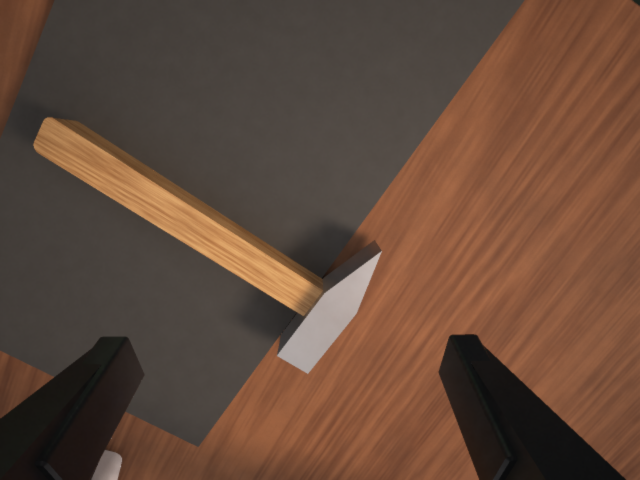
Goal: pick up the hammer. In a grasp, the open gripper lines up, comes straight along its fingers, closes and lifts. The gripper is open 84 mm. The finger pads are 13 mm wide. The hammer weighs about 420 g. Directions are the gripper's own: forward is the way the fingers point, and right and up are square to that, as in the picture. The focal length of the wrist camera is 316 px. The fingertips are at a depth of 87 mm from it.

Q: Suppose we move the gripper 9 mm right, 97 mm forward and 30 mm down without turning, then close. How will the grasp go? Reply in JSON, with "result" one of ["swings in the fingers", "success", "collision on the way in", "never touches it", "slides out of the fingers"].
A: {"result": "never touches it"}

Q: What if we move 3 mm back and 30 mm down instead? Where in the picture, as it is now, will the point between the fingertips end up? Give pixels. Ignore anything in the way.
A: (294, 427)

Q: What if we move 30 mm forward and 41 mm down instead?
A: (300, 362)
